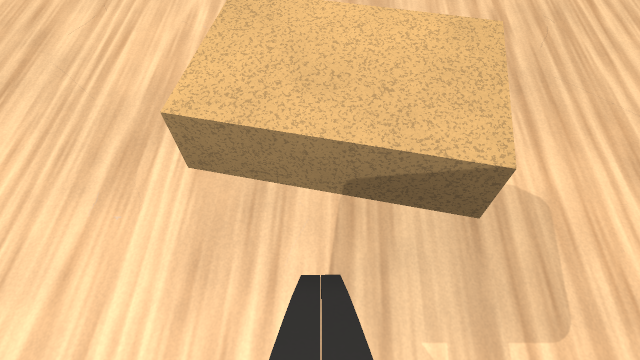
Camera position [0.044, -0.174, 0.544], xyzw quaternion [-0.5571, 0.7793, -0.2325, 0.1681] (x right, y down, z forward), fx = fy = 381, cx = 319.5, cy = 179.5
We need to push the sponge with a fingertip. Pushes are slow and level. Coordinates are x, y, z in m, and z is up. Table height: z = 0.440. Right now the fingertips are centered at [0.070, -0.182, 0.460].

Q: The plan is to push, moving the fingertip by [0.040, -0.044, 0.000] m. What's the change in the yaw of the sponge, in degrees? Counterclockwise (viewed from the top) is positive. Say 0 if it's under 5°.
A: 20

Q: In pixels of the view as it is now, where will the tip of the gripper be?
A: [419, 111]

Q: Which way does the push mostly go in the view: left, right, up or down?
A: up
